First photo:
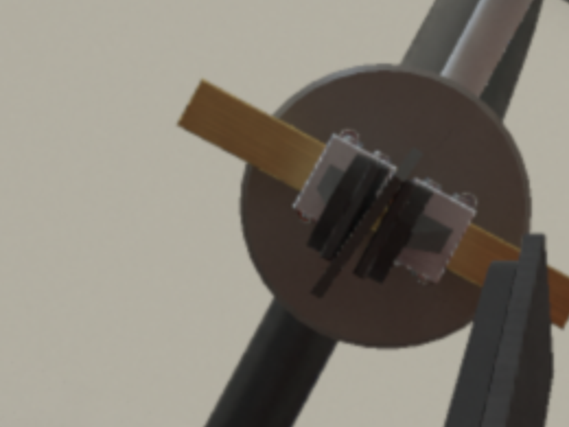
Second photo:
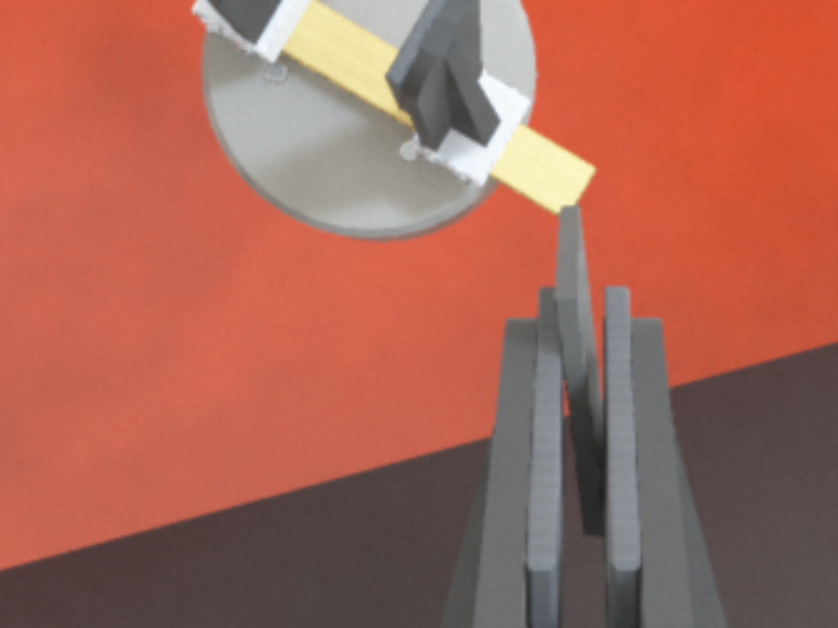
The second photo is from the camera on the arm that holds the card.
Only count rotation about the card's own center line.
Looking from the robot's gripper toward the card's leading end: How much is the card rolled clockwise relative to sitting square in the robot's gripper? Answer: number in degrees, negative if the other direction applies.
-6.4

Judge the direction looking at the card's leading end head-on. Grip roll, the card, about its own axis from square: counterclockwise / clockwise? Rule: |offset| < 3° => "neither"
Clockwise

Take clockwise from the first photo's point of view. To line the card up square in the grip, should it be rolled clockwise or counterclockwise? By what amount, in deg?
Counterclockwise, 6.4°

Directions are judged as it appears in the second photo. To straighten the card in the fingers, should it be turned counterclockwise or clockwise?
Clockwise

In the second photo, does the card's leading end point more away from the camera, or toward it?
Away
